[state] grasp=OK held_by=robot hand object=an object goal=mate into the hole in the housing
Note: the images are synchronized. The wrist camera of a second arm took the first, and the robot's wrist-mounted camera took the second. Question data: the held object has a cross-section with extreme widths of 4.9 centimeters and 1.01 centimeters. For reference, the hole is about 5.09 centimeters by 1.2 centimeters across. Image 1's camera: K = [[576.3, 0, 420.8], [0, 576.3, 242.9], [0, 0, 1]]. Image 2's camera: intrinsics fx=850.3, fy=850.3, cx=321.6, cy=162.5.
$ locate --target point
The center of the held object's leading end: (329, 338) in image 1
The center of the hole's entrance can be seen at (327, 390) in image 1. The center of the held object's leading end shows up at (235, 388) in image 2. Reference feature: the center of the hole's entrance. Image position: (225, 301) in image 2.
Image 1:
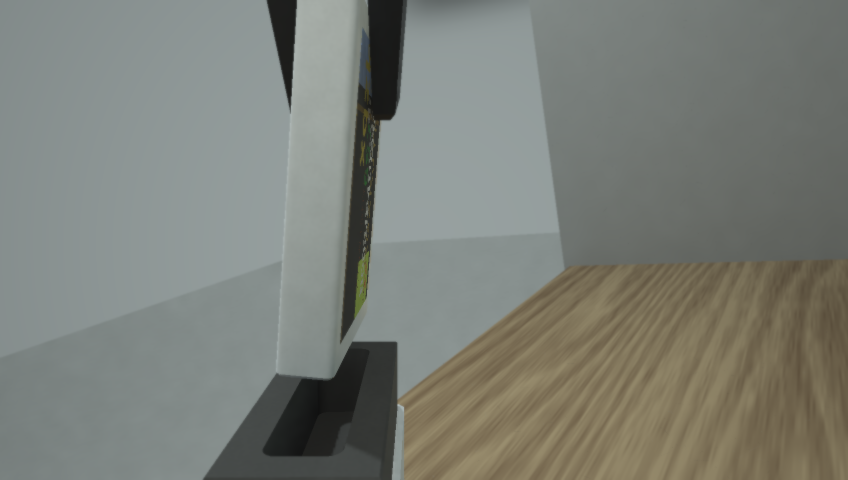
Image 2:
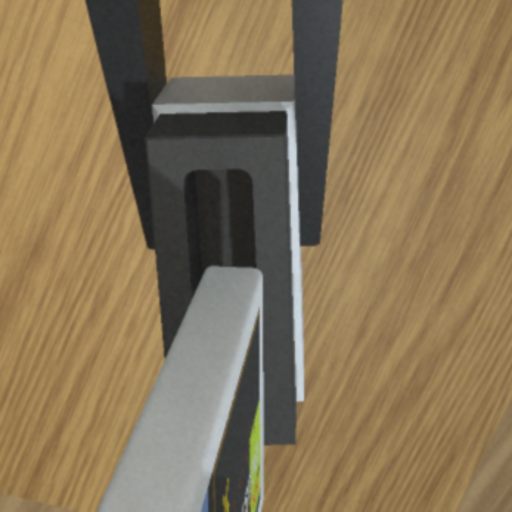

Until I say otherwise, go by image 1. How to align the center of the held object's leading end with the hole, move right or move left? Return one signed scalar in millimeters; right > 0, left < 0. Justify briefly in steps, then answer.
Leading end at (329, 338), hole at (327, 390)
Gap along the axis ≈ 5.5 mm
Pushed straight in, it lands at (330, 363)
Its miss has a component of 3.4 px right
Scale that way ≈ 5.07 px/mm
Offset = 3.4 / 5.07 = 0.7 mm
Answer: -0.7
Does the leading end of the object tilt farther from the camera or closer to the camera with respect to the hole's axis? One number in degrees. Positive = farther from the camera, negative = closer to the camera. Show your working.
If it were straight, the object would be seen about 74° from end-on
It's seen about 73° from end-on
Its rear end leans 74 - 73 = 1° closer to the camera, so its leading end points farther from the camera
Answer: 1
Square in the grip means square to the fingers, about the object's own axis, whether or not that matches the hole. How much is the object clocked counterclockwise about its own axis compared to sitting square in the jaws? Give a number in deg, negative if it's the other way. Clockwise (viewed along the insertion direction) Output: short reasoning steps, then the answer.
Across its leading end, its midline runs from (308, 336) to (350, 340)
Square in the fingers, that would run from (308, 336) to (350, 340)
So it's rolled about 0°
Answer: 0
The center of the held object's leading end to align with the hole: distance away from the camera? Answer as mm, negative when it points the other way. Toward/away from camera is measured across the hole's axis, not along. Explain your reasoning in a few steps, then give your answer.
Image 1: leading end at (329, 338), hole at (327, 390)
Image 2: leading end at (235, 388), hole at (225, 301)
Let g be the gap along the axis, d the offset away from image 1's camera, and s the offset to the right in image 1
s ≈ 0.7 mm
In image 1 it looks 10.5 mm out along the axis: 0.93 g + 0.36 d = 10.5
In image 2 it looks 15.0 mm out along the axis: 0.47 g + 0.82 d + 0.32 s = 15.0
Solving: g = 5.5 mm, d = 14.8 mm
Answer: -14.8
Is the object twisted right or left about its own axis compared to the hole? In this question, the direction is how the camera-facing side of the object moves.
Left
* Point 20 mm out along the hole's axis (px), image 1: (325, 284)
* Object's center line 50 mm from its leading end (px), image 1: (346, 97)
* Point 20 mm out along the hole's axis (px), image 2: (214, 359)
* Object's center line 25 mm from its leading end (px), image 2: (209, 479)
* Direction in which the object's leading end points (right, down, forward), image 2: [0.06, -0.31, 0.95]
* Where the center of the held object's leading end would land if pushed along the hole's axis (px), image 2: (238, 372)
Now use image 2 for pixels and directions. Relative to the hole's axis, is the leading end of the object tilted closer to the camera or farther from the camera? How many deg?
Closer, 1°
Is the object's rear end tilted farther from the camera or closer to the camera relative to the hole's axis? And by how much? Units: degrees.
Farther, 1°
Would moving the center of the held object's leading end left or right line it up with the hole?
Left
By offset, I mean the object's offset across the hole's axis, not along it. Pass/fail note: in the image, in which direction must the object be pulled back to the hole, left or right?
Left
